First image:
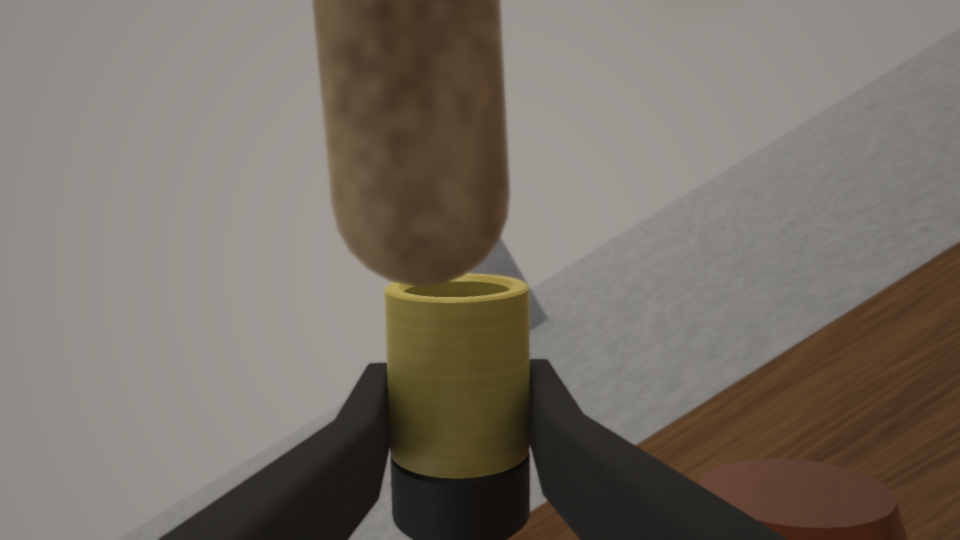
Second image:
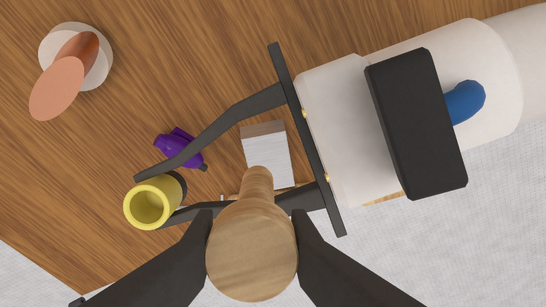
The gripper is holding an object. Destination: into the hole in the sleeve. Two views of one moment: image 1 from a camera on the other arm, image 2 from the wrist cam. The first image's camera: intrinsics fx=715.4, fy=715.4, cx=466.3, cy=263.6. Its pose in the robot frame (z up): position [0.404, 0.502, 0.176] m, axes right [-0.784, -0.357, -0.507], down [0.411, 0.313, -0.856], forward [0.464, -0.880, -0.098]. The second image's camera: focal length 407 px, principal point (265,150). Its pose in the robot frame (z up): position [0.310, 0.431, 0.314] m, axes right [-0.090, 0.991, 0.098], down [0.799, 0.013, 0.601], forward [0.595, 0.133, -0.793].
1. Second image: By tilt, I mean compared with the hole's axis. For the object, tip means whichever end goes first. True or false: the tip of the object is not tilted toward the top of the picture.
False
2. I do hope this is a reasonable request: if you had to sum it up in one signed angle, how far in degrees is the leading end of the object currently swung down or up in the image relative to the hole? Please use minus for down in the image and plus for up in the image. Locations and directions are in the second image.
+2°
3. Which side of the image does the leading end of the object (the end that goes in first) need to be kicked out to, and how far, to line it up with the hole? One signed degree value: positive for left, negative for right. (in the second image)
-2°
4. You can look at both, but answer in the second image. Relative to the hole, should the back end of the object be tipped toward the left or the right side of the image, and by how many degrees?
Toward the left side, 2 degrees
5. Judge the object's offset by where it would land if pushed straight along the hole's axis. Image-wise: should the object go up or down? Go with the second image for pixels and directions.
Down
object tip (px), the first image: (427,282)
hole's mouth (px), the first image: (456,285)
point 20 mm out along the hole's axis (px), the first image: (454,163)
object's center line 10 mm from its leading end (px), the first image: (418,155)
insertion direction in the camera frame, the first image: [0.02, 0.99, 0.15]
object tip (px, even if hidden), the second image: (258,176)
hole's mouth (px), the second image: (145,207)
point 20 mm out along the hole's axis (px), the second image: (131,220)
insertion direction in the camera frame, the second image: [0.04, -0.15, 0.99]
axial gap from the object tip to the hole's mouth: 12 mm
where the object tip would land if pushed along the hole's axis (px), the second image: (259,171)
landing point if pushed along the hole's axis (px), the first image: (430,421)
